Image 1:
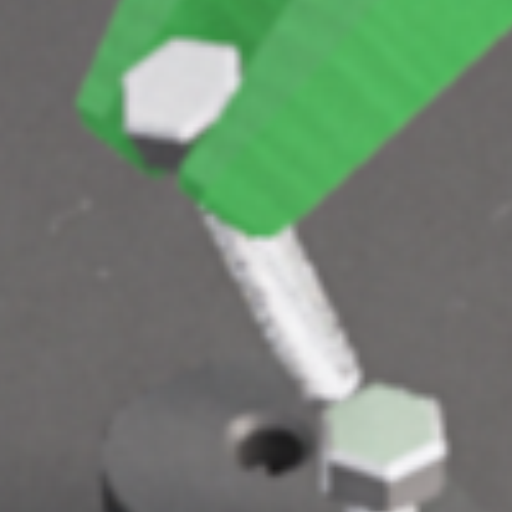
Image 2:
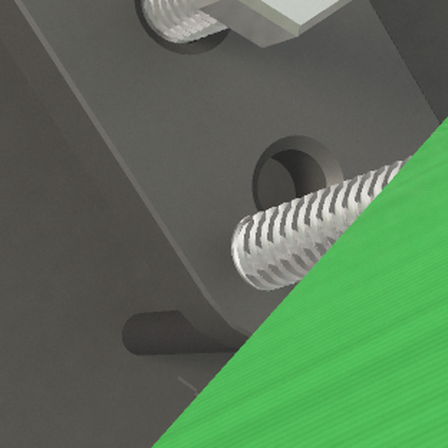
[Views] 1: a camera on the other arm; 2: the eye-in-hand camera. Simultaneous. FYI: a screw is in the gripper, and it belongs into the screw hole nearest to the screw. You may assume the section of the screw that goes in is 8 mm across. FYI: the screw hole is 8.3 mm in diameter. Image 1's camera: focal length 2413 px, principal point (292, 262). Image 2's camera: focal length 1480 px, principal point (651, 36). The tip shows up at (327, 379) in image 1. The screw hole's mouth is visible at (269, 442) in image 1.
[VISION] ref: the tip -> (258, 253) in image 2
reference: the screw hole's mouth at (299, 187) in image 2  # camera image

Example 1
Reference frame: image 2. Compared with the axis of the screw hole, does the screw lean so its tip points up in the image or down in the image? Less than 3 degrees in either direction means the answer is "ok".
Down

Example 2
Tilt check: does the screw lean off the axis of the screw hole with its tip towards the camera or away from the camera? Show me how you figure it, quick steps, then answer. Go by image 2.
Tip at (258, 253)
10 mm back along its center line: (333, 227)
If it were straight, that would be at (310, 247)
The difference has a component of 28.6 px away from the camera
At about 9.2 px/mm, that's 28.6 / 9.2 = 3.1 mm
Its rear end leans asin(3.1 / 10) = 18° that way, so its tip points towards the camera
Final answer: Towards

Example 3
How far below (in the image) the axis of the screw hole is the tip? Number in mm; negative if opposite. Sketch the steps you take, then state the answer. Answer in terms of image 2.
Tip at (258, 253), screw hole at (299, 187)
Gap along the axis ≈ 3.8 mm
Pushed straight in, it lands at (239, 256)
Its miss has a component of 58.9 px down in the image
Scale that way ≈ 9.7 px/mm
Offset = 58.9 / 9.7 = 6.1 mm
Final answer: +6.1

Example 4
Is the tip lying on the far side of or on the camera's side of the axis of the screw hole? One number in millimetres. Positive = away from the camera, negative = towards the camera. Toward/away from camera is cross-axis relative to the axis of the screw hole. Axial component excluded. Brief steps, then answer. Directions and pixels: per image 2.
Image 2: tip at (258, 253), screw hole at (299, 187)
Image 1: tip at (327, 379), screw hole at (269, 442)
Let g be the gap along the axis, d the offset away from image 2's camera, and s the offset downward in image 2
s ≈ 6.1 mm
In image 2 it looks -5.0 mm out along the axis: 0.51 g + 0.86 d - 0.03 s = -5.0
In image 1 it looks 7.6 mm out along the axis: 0.7 g - 0.08 d + 0.71 s = 7.6
Solving: g = 3.8 mm, d = -7.8 mm
Final answer: -7.8
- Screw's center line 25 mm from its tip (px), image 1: (265, 257)
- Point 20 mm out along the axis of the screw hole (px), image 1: (268, 319)
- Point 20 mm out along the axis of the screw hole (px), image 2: (406, 166)
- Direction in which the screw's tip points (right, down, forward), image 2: [-0.84, 0.32, 0.44]
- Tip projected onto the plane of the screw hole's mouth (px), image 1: (326, 401)

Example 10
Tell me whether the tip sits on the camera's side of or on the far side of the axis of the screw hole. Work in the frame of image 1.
Far side

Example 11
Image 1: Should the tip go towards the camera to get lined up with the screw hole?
Yes

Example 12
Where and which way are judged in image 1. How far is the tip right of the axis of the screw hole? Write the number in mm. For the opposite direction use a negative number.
+6.9

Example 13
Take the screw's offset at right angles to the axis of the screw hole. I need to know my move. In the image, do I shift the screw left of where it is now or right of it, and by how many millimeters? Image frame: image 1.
Left of it, 6.9 mm

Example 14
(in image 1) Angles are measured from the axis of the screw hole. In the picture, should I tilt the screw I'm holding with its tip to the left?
Yes

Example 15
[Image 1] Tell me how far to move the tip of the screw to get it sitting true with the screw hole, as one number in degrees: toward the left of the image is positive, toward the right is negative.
17°
